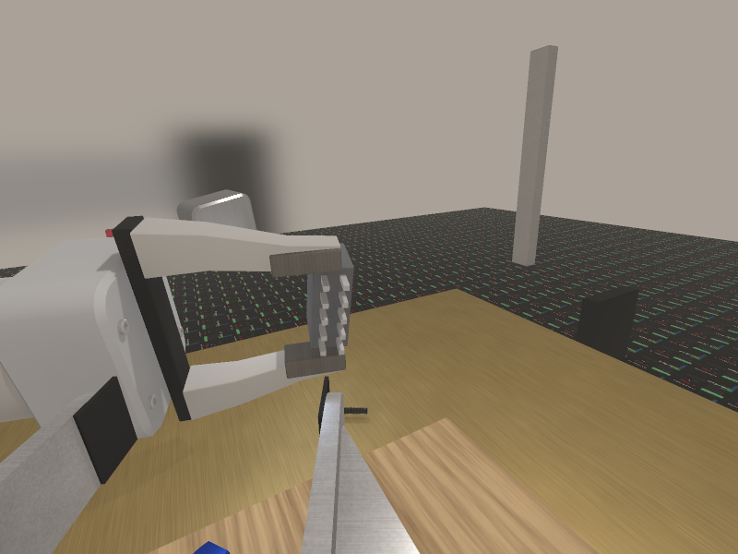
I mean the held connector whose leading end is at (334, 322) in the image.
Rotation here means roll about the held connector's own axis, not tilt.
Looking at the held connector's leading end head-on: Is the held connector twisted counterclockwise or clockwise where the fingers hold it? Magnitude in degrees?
6° clockwise
